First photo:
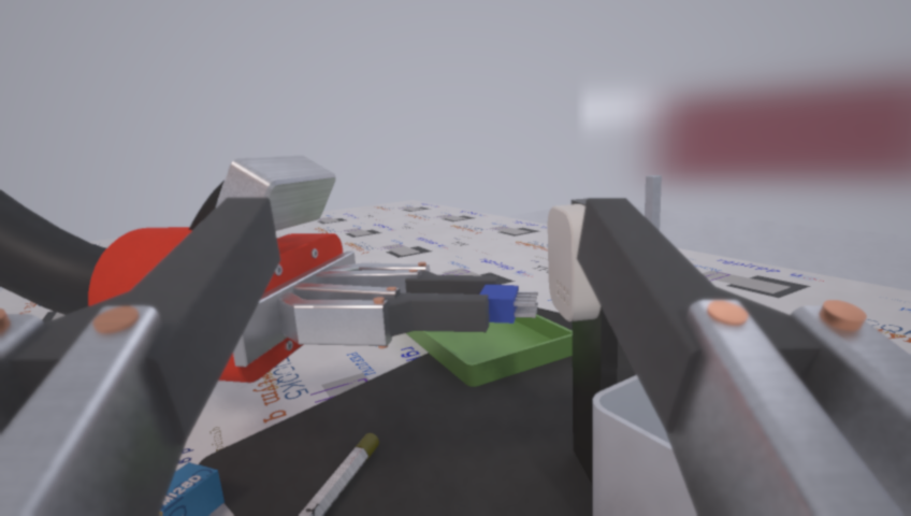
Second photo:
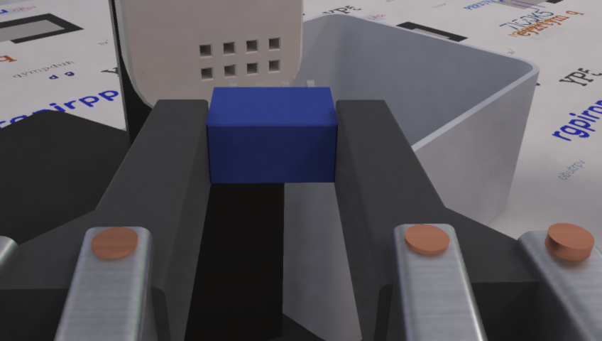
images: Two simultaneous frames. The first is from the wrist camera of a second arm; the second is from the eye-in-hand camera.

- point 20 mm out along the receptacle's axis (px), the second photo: (271, 94)

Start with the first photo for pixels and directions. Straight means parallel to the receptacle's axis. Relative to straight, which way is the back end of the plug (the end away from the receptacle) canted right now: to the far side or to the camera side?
Far side

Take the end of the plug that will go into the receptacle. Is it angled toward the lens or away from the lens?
Toward the lens

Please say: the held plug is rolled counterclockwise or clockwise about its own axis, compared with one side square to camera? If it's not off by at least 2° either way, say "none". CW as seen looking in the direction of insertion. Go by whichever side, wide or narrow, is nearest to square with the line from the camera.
clockwise
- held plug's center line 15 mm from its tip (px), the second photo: (272, 127)

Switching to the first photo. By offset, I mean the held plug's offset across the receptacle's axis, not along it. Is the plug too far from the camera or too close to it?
Too close to the camera, by 1 mm.

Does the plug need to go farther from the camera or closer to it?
Farther from the camera, by 1 mm.
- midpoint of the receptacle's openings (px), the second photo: (241, 59)
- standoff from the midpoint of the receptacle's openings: 13 mm

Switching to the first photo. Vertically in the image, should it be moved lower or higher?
Higher

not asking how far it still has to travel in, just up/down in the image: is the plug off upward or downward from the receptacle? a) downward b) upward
a
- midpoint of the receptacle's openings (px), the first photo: (562, 292)
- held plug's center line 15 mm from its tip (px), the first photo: (504, 303)
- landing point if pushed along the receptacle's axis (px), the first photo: (564, 301)

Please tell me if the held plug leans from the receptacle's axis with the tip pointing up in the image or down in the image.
down
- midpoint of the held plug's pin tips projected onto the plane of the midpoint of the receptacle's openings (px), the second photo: (252, 73)
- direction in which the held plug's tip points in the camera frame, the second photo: [-0.05, -0.50, 0.86]
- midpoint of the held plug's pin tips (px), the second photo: (272, 95)
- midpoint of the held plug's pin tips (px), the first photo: (536, 304)

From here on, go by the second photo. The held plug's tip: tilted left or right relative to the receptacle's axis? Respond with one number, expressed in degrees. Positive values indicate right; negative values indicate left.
19.3

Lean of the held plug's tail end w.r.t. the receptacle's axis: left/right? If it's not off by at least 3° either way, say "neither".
left
